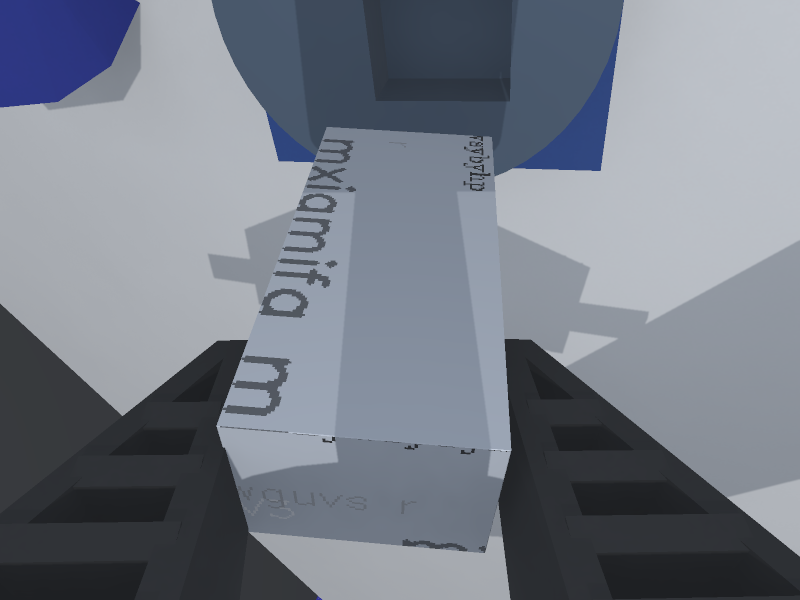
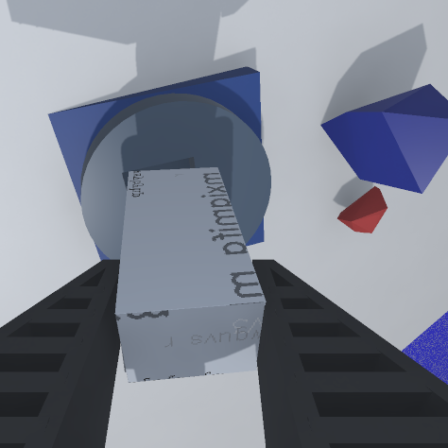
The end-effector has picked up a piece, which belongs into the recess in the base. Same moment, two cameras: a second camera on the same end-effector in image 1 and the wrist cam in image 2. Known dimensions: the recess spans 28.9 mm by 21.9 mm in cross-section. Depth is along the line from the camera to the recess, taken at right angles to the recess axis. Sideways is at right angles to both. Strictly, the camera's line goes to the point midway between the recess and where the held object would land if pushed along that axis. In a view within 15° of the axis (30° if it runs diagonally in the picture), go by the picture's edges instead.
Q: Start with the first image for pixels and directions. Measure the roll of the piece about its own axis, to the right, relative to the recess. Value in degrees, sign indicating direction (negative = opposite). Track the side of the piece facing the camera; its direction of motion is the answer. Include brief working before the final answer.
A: Across its tip, its midline runs from (330, 180) to (484, 189)
Matched to the recess, that would run from (331, 188) to (485, 181)
So it's rolled about 7° to the right
=> 7

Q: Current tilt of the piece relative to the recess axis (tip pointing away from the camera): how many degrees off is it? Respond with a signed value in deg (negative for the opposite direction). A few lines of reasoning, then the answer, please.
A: If it were straight, the piece would be seen about 35° from end-on
It's seen about 32° from end-on
Its rear end leans 35 - 32 = 3° nearer to the camera, so its tip points further from the camera
=> 3

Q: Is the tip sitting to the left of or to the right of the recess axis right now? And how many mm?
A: 5.0 mm right

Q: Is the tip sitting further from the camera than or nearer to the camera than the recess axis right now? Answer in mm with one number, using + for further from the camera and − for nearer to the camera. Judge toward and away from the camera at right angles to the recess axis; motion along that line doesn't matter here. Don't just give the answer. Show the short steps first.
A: The first image: tip at (407, 184), recess at (438, 48)
The second image: tip at (175, 198), recess at (163, 189)
Let g be the gap along the axis, d the offset away from the first image's camera, and s the offset to the right in the first image
s ≈ 5.0 mm
In the first image it looks 22.1 mm out along the axis: 0.39 g + 0.92 d - 0.04 s = 22.1
In the second image it looks 4.0 mm out along the axis: 0.45 g - 0.72 d - 0.53 s = 4.0
Solving: g = 31.9 mm, d = 10.7 mm
=> 10.7

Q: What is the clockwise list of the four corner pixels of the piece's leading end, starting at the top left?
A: (326, 126), (491, 136), (478, 236), (333, 227)

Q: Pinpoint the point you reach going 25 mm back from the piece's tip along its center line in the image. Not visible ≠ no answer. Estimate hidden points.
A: (394, 276)

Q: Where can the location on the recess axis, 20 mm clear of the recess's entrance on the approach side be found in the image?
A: (417, 91)

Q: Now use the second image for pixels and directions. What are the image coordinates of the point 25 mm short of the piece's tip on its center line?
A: (180, 242)

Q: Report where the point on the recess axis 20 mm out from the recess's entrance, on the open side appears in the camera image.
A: (172, 212)

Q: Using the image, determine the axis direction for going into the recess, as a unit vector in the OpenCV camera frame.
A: [-0.25, -0.56, 0.79]

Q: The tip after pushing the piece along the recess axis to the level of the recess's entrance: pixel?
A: (158, 162)

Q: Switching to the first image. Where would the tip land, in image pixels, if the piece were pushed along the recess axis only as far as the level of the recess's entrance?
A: (439, 105)
